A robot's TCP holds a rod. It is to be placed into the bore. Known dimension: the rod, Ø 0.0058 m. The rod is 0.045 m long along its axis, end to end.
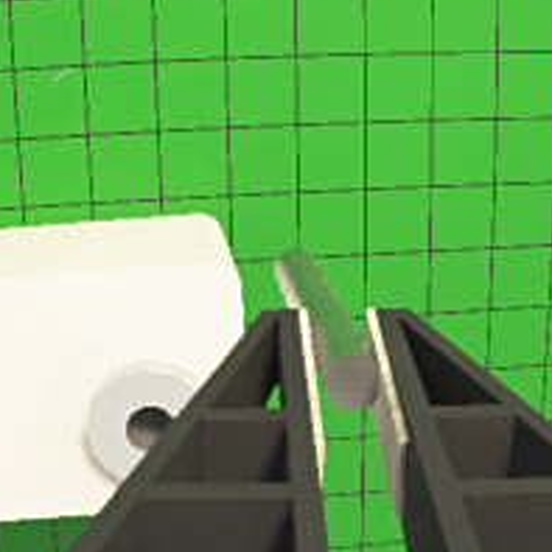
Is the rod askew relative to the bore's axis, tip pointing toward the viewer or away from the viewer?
Away
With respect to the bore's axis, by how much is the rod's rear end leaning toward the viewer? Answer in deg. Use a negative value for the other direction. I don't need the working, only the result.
3
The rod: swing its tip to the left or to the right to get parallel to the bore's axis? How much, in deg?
Left, 1 degree
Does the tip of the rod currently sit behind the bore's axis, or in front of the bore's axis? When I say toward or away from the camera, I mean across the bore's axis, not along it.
In front
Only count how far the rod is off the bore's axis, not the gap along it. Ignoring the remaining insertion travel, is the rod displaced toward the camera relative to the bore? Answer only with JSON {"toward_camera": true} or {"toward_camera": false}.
{"toward_camera": true}
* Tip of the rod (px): (295, 269)
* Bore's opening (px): (150, 429)
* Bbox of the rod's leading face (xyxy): [274, 248, 316, 290]
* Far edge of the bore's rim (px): (157, 451)
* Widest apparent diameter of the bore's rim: 51 px
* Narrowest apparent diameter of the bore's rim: 46 px
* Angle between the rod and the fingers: 8 degrees
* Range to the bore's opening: 16.9 cm
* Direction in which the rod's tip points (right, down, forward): [-0.09, -0.28, 0.96]
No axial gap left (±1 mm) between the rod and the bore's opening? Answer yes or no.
No
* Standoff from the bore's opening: 0.006 m
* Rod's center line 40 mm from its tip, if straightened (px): (354, 381)
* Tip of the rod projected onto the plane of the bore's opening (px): (288, 256)
